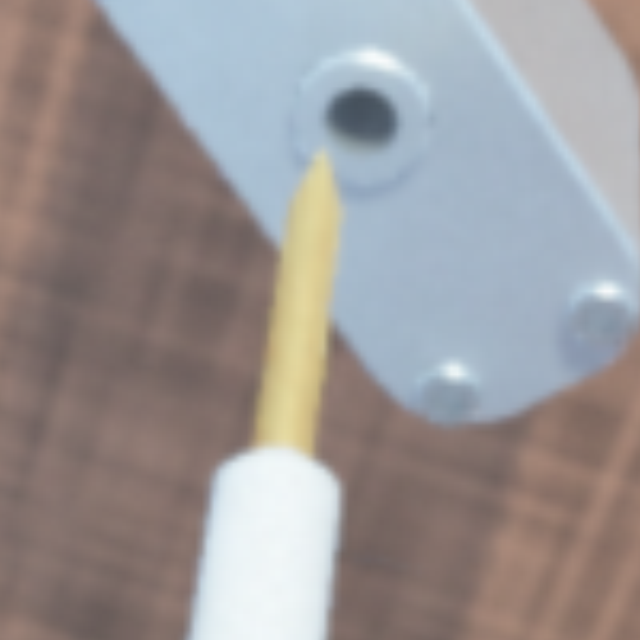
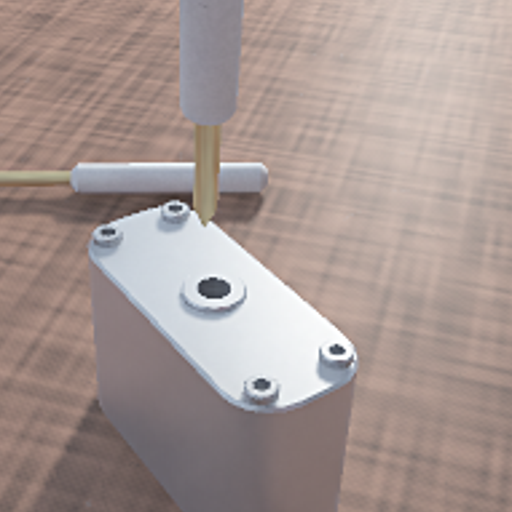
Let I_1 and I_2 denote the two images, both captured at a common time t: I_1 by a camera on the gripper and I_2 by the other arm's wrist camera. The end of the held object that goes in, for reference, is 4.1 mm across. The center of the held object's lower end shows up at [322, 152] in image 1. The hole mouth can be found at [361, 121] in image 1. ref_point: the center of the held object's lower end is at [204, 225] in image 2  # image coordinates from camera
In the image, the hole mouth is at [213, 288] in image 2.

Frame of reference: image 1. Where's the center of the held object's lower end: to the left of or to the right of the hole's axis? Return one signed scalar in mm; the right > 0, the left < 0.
-2.3
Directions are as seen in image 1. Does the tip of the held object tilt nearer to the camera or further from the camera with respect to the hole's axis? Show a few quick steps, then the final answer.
Tip at [322, 152]
30 mm back along its center line: [281, 462]
If it were straight, that would be at [270, 338]
The difference has a component of 132.5 px further from the camera
At about 12.73 px/mm, that's 132.5 / 12.73 = 10.4 mm
Its rear end leans asin(10.4 / 30) = 20° that way, so its tip points nearer to the camera
Final answer: Nearer
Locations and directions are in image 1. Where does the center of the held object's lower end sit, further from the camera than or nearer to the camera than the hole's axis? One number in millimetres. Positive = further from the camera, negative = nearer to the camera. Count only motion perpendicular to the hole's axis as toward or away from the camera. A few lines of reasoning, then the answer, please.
Image 1: tip at [322, 152], hole at [361, 121]
Image 2: tip at [204, 225], hole at [213, 288]
Let g be the gap along the axis, d the offset away from image 1's camera, and s the offset to the right in image 1
s ≈ -2.3 mm
In image 1 it looks 3.1 mm out along the axis: 0.41 g + 0.91 d + 0.01 s = 3.1
In image 2 it looks 11.0 mm out along the axis: 0.79 g - 0.6 d - 0.14 s = 11.0
Solving: g = 12.0 mm, d = -2.0 mm
Final answer: -2.0
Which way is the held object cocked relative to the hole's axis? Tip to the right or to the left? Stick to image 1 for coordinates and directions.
Left
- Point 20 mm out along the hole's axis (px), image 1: [334, 226]
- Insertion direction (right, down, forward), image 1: [0.14, -0.40, 0.91]
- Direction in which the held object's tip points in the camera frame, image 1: [0.12, -0.70, 0.70]
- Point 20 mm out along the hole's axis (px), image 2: [215, 196]
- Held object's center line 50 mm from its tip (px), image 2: [211, 17]
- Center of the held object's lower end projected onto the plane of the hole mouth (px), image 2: [204, 279]
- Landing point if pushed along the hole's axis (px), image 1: [339, 93]
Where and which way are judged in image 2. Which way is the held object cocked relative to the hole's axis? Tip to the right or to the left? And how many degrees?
Left, 1°
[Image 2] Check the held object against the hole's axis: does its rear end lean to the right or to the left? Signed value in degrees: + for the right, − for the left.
1
